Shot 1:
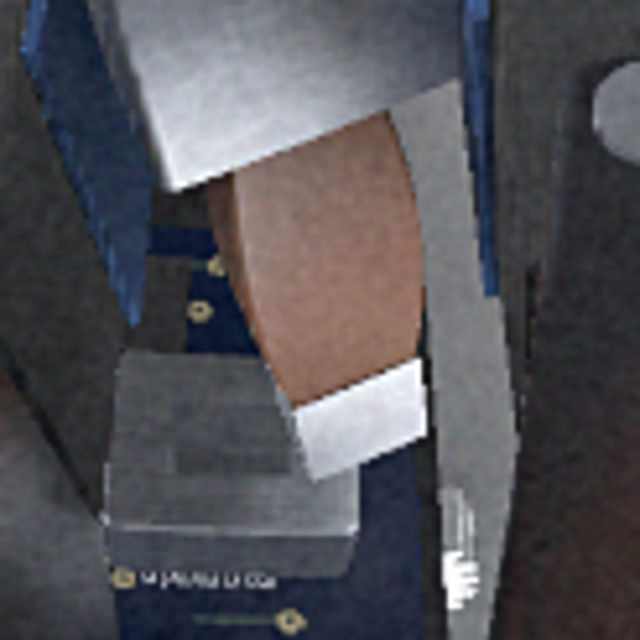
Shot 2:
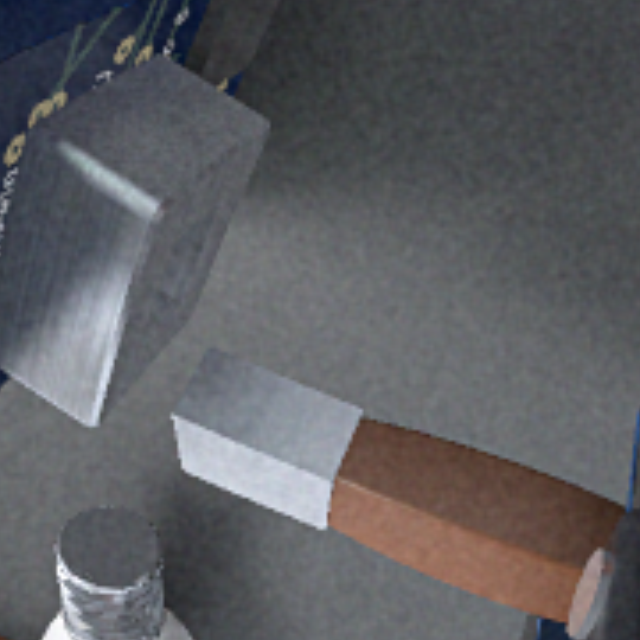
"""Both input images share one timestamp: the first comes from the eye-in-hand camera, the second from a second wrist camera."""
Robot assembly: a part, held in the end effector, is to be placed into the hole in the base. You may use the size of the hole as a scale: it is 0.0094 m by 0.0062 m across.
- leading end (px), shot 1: (355, 429)
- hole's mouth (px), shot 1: (232, 439)
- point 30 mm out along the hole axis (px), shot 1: (241, 225)
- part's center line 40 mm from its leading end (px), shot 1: (286, 80)
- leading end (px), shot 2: (193, 409)
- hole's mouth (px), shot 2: (179, 274)
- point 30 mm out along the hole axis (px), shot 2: (558, 498)
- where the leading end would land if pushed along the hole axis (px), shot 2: (139, 375)
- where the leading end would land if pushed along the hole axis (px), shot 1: (350, 455)
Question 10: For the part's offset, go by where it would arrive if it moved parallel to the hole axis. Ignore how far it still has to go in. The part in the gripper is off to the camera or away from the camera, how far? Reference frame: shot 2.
Away from the camera, 5.2 mm.
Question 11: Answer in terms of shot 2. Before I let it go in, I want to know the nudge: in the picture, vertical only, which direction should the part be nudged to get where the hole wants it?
Up
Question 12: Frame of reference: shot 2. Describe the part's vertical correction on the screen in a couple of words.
Move it up
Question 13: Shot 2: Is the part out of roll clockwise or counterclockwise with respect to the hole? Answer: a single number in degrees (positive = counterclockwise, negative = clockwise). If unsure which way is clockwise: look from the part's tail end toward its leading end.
21.6
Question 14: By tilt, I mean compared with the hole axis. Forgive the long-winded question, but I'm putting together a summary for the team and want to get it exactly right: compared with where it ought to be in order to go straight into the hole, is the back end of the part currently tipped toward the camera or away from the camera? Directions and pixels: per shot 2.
Toward
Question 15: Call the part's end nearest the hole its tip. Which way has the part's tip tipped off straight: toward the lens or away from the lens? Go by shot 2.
Away from the lens, by 6.1°.
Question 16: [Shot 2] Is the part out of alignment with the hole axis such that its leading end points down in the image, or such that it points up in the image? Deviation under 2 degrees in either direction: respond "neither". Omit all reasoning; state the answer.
down
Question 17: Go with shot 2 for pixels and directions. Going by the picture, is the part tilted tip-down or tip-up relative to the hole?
tip-down
